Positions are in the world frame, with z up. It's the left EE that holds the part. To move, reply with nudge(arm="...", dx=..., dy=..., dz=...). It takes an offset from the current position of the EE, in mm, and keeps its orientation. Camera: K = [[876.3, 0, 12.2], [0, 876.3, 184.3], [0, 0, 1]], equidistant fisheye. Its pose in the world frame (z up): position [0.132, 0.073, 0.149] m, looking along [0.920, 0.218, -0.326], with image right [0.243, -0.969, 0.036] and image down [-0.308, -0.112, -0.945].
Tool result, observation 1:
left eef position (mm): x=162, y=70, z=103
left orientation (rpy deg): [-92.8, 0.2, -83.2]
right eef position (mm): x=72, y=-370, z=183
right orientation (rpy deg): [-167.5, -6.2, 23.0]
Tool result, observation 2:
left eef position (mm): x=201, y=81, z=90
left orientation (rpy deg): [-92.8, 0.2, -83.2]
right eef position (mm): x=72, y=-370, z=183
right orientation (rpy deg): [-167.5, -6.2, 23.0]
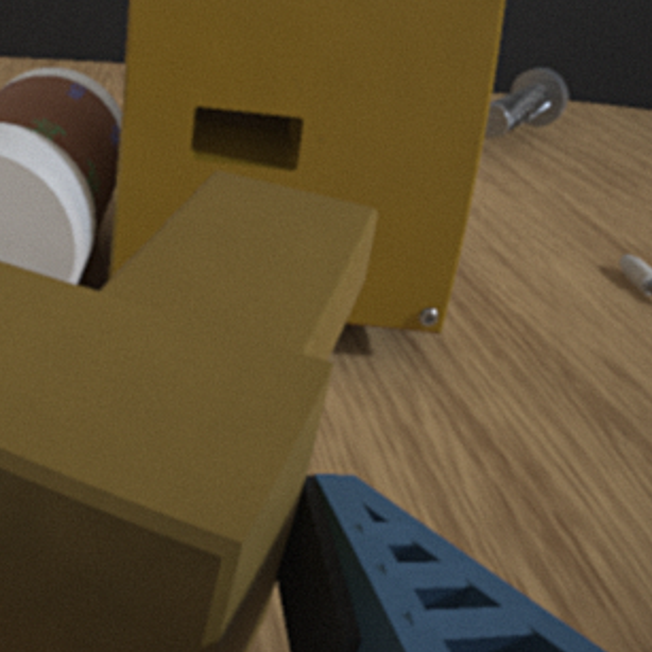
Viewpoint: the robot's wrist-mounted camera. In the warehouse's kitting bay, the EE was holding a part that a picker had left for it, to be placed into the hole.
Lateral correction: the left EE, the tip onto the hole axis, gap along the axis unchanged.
nudge(arm="left", dx=0, dy=5, dz=-8)

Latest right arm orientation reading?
[-167.5, -6.2, 23.0]

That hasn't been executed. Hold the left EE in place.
nudge(arm="left", dx=0, dy=0, dz=0)

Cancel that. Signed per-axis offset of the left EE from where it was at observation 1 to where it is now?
x=39, y=11, z=-13
